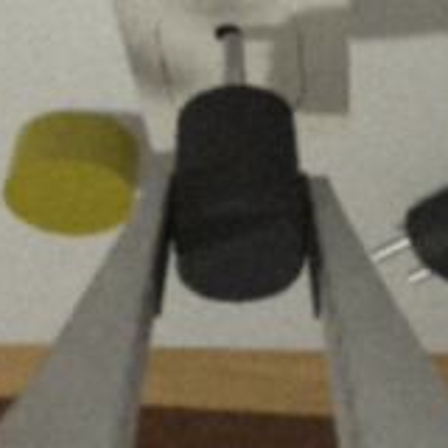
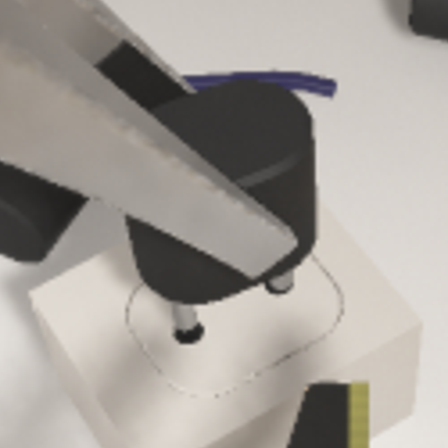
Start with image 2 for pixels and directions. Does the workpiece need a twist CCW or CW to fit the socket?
It needs a 6° twist CCW.
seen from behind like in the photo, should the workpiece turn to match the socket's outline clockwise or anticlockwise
anticlockwise
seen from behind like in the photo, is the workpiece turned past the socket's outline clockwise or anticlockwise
clockwise
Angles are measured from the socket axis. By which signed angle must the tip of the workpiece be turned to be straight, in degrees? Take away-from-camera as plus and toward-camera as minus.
+2°
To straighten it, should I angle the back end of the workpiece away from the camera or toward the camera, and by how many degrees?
Toward the camera, 2 degrees
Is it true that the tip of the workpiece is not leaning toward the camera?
No
